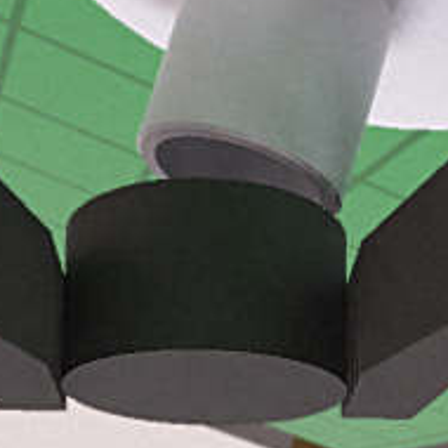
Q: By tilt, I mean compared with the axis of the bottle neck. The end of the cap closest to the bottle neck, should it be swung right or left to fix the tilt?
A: It should be swung right.
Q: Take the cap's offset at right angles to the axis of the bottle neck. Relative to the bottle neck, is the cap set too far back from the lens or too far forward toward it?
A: Too far back from the lens, 1.5 mm.
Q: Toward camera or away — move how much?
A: 1.5 mm toward the camera.
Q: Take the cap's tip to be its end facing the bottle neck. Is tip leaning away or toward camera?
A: away
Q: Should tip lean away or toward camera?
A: toward
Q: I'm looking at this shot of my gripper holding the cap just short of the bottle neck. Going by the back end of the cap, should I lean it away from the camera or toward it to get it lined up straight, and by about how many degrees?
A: Away from the camera, 5°
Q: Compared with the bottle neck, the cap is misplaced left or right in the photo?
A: Left
